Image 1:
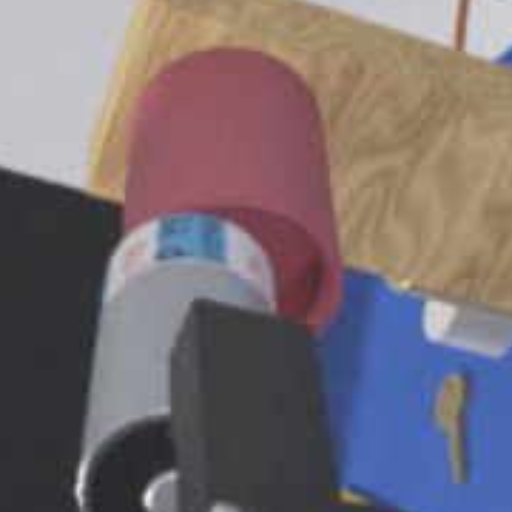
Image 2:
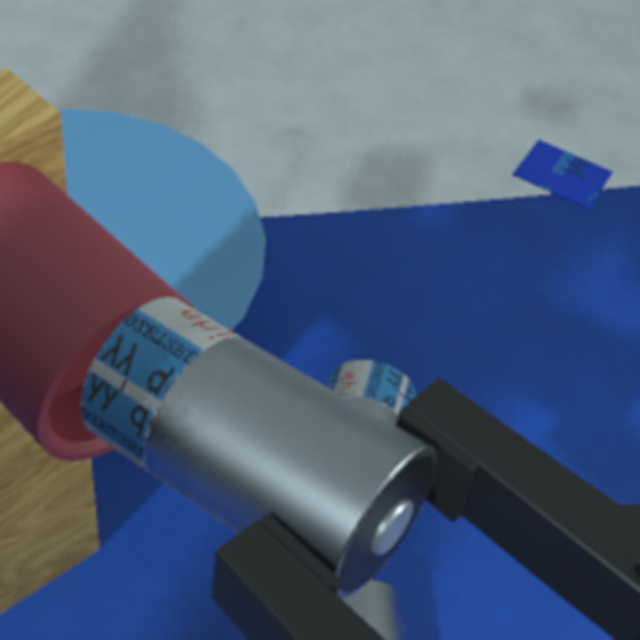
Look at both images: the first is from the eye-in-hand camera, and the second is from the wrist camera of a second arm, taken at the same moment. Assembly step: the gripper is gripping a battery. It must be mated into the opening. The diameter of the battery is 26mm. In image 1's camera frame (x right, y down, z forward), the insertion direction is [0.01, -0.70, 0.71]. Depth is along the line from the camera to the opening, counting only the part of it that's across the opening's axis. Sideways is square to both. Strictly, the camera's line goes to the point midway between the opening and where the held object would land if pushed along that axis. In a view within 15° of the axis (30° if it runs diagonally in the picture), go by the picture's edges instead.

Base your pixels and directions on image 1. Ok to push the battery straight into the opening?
No. Tilt the battery's tail end 9° away from the camera, pivoting on its leading end. Move the battery 0.66 cm right and 0.29 cm away from the camera. Then guide it straight in.

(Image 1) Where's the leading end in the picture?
(189, 288)

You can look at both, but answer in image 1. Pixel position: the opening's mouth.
(231, 288)

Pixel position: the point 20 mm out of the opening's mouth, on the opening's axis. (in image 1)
(235, 375)

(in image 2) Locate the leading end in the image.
(136, 366)

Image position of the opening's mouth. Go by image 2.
(123, 382)

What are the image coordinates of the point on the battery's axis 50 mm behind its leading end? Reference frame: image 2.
(388, 524)

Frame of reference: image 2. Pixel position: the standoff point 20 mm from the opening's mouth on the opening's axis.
(200, 456)

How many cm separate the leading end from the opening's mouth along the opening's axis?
0.33 cm

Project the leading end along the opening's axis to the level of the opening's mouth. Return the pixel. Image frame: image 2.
(123, 354)

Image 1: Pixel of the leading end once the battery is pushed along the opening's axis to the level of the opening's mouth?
(189, 275)
